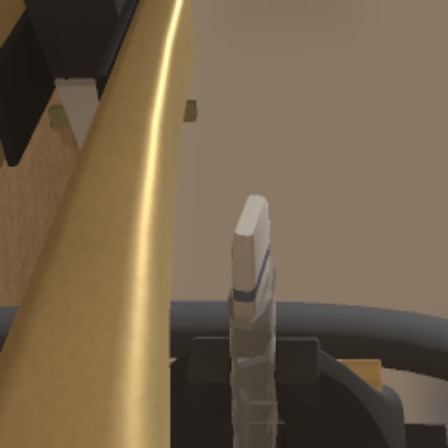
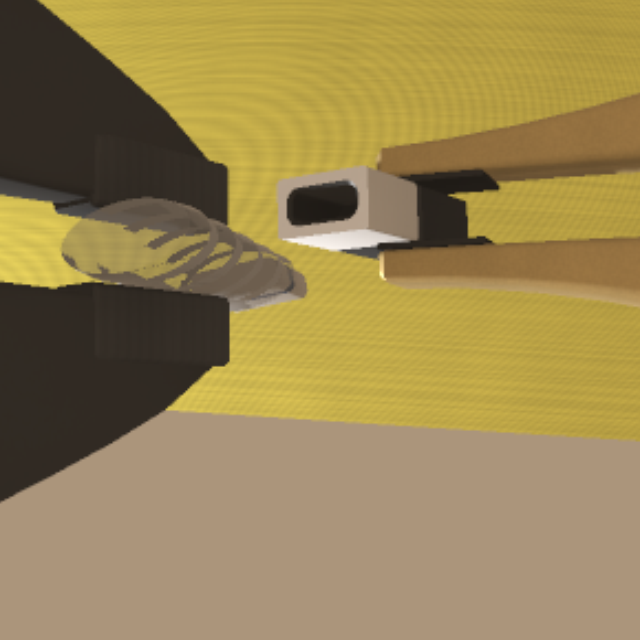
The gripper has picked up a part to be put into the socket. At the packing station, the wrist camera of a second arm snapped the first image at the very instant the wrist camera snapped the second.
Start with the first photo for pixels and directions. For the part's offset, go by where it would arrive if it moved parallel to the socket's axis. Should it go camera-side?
No.
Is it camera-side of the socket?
Yes.
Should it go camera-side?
No.
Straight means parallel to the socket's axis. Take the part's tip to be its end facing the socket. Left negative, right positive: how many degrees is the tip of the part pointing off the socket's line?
7°
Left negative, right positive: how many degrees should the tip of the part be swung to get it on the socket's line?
-7°
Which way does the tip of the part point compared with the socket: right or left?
Right
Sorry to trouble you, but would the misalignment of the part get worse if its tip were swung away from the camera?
Yes
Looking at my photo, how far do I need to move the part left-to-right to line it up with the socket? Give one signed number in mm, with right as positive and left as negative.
-16.5 mm
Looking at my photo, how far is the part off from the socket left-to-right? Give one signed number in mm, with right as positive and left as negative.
+16.5 mm
